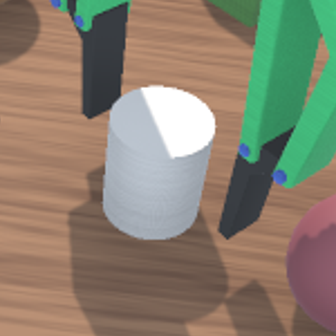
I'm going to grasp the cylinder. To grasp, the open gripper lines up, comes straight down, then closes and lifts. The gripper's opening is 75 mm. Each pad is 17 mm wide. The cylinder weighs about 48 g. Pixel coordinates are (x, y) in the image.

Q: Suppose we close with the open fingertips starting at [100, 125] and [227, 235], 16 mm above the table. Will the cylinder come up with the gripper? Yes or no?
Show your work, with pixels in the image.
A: Way in: clear.
The fingers overlap it by 29 mm from their tips.
Width at the pads: 38 mm
Once gripped, the pads press on it head-on.
Weight: about 48 g
Center of mass: [156, 164], 1 mm horizontally from the middle of where it's gripped
The pads can hold that.
Answer: Yes
